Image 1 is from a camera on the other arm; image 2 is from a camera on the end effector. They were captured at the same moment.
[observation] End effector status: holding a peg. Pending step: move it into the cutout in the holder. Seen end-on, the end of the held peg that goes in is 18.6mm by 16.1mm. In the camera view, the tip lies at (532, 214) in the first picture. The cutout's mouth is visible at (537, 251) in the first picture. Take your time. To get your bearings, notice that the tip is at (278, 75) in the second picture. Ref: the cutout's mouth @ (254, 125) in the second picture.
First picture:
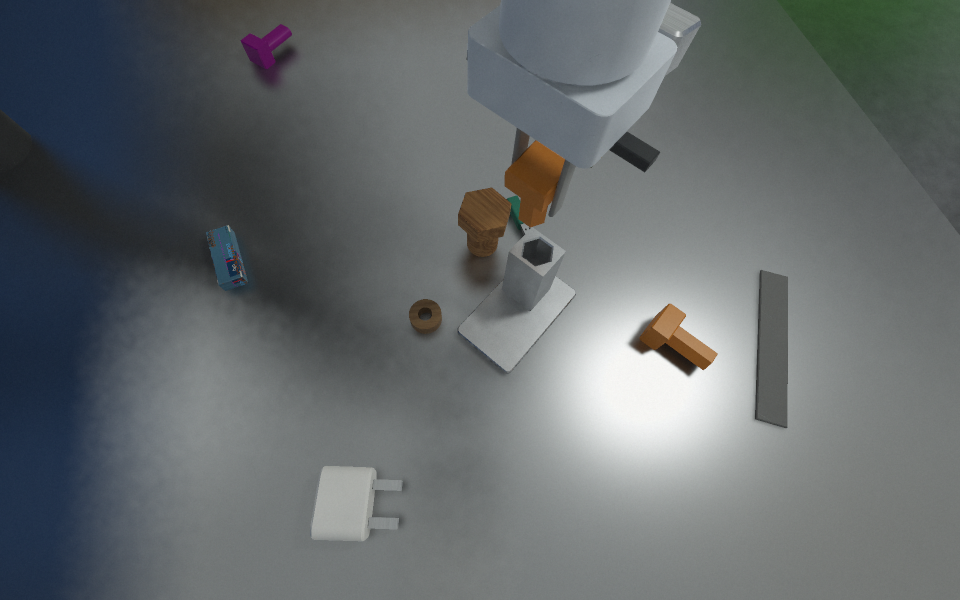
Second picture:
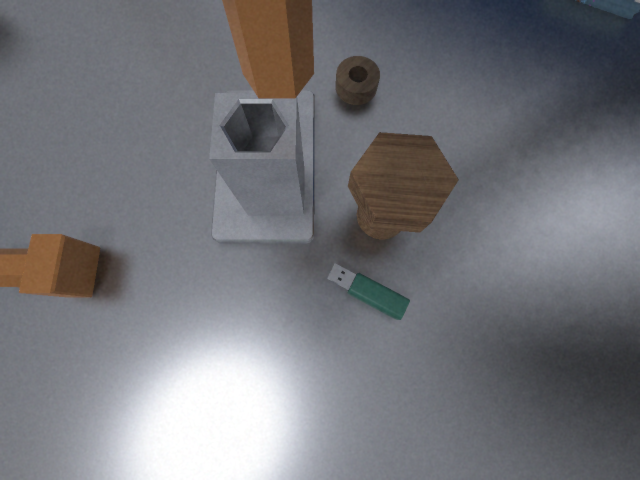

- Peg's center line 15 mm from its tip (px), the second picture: (270, 19)
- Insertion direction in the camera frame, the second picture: [0.00, 0.24, 0.97]
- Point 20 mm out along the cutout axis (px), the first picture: (542, 235)
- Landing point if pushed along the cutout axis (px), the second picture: (288, 133)
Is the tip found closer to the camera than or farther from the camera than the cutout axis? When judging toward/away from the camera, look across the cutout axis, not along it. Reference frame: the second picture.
Closer
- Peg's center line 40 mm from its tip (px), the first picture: (538, 177)
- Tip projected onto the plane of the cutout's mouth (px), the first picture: (526, 238)
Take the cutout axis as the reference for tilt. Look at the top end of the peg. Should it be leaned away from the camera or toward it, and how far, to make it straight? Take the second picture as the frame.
Toward the camera, 6 degrees
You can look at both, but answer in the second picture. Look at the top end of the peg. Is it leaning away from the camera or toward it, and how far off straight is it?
Away from the camera, 6 degrees
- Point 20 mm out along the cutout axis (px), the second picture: (240, 84)
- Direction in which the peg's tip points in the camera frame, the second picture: [0.01, 0.34, 0.94]
